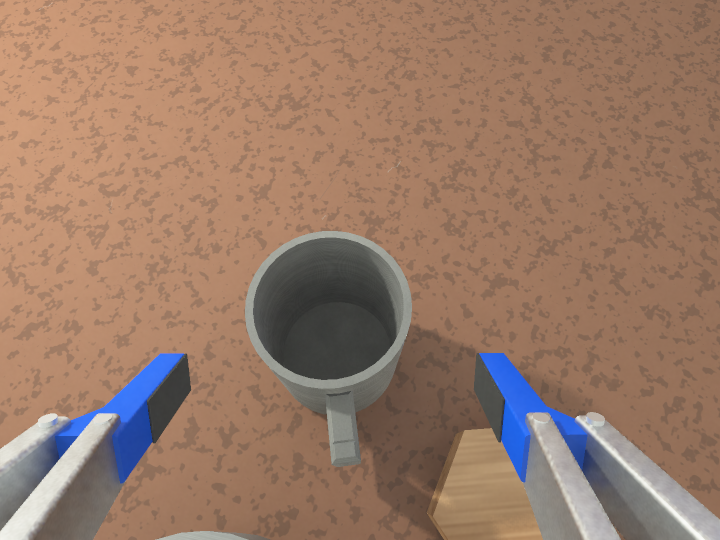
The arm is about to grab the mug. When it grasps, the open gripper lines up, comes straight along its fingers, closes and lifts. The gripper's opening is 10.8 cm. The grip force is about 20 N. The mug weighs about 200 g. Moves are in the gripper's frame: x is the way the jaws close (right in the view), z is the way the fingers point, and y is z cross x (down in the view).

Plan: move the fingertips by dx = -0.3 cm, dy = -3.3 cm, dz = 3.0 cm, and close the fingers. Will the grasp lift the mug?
No
